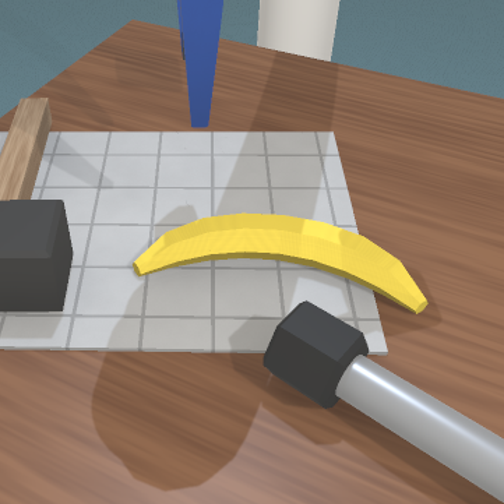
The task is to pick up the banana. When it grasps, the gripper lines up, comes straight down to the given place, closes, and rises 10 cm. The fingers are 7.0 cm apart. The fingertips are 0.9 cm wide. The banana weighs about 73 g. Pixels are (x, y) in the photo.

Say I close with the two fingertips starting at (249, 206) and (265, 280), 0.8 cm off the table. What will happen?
It's held firmly, and lifts cleanly.
